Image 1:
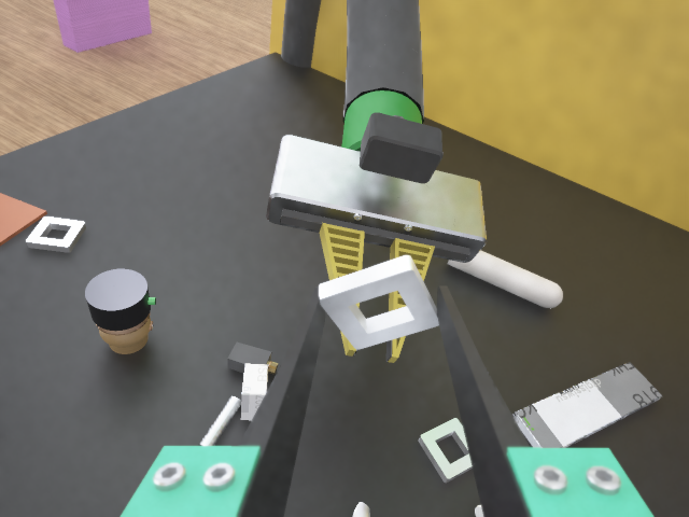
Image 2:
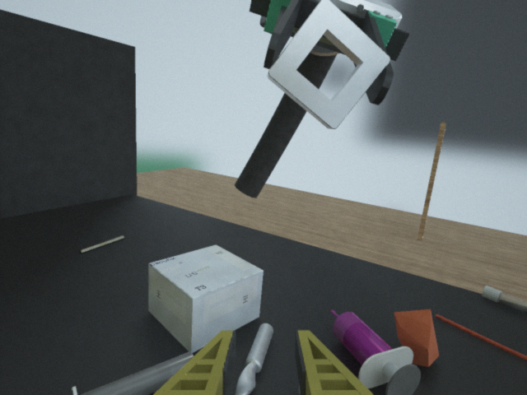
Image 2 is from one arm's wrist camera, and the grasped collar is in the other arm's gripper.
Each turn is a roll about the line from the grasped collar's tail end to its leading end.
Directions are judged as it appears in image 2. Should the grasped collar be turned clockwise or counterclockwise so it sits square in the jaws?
Counterclockwise

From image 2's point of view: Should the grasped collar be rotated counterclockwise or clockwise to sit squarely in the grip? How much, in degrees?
Counterclockwise, 20 degrees

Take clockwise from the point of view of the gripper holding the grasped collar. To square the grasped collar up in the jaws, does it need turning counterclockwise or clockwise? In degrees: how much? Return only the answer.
Clockwise, 20 degrees

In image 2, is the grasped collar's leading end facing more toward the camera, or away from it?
Toward

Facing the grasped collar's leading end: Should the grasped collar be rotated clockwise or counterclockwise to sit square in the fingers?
Counterclockwise
